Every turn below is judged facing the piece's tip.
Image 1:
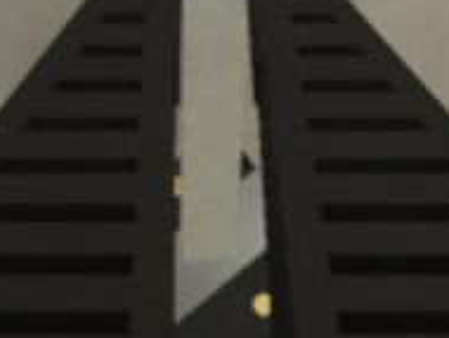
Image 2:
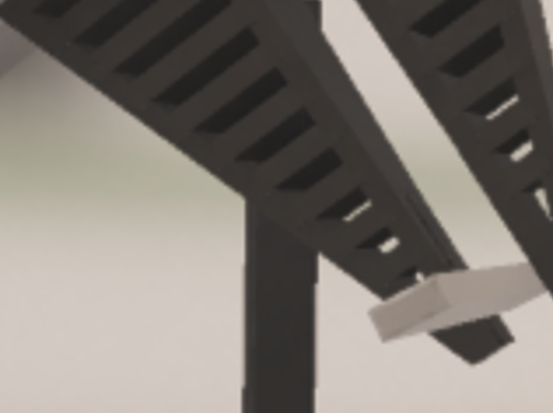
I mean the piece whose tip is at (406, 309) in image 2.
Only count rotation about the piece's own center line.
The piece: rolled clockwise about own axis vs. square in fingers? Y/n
yes
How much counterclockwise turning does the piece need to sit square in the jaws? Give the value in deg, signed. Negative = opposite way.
+6
